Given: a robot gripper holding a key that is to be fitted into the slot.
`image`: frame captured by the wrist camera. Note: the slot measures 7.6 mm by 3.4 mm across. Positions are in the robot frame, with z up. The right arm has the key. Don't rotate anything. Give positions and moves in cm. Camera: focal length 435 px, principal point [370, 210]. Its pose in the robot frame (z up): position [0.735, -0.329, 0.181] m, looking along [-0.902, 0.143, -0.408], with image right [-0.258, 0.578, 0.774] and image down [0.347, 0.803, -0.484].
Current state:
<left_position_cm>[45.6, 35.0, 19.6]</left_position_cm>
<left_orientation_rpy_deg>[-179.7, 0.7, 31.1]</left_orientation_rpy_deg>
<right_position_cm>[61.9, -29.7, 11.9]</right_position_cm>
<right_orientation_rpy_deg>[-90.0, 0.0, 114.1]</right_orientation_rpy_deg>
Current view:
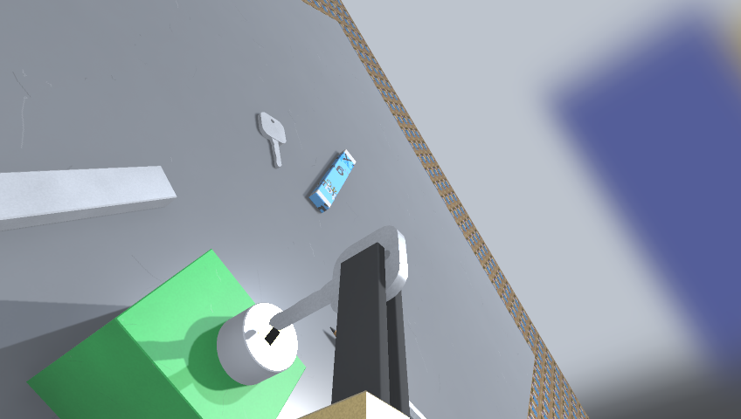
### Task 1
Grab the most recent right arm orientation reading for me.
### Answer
[-90.0, 0.0, 114.1]

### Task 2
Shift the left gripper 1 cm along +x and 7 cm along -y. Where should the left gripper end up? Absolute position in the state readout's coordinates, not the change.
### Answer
[46.6, 28.0, 19.6]

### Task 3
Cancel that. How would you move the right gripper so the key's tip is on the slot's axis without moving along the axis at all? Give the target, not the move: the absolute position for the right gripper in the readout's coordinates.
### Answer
[61.8, -29.3, 11.9]
